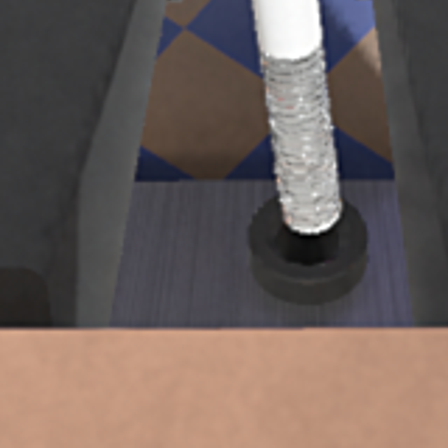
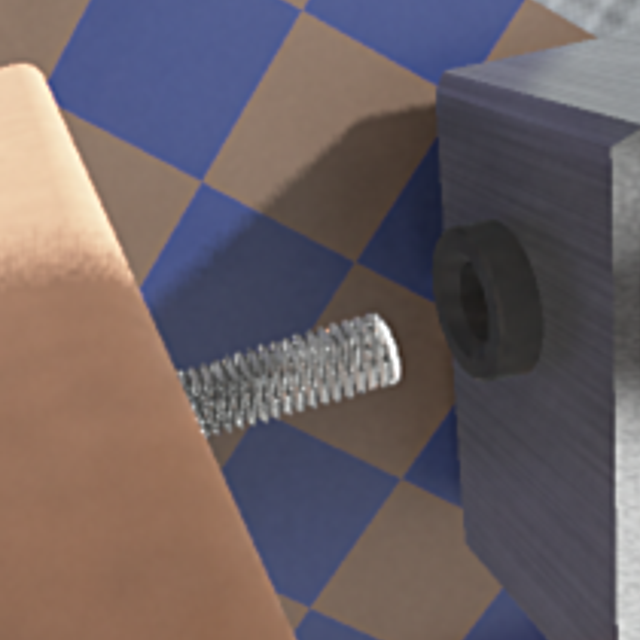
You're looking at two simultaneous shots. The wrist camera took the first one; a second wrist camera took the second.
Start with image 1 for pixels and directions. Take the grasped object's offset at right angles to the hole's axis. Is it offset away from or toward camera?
Toward
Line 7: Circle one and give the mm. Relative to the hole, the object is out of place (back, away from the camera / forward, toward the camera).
Forward, toward the camera, 7.8 mm
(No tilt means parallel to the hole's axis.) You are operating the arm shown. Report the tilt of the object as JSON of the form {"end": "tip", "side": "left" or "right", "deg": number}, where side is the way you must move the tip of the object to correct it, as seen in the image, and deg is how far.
{"end": "tip", "side": "left", "deg": 6}
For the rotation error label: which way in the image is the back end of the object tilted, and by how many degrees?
Left, 6°
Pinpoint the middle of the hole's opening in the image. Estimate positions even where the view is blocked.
(307, 231)
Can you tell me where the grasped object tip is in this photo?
(311, 210)
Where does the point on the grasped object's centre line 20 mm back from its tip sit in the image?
(296, 90)
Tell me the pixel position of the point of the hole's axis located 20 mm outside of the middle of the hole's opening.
(307, 121)
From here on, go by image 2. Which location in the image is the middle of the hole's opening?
(463, 305)
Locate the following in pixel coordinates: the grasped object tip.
(383, 347)
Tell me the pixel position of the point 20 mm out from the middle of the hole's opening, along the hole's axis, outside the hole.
(284, 341)
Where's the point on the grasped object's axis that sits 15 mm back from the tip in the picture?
(244, 389)
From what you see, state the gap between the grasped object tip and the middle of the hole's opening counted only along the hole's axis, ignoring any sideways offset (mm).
11.7
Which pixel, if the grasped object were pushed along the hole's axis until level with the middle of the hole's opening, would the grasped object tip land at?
(496, 325)
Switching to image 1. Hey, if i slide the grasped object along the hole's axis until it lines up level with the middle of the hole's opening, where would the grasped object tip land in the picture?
(311, 275)
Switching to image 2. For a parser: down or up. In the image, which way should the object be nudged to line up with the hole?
up
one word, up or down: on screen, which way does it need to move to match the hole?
up
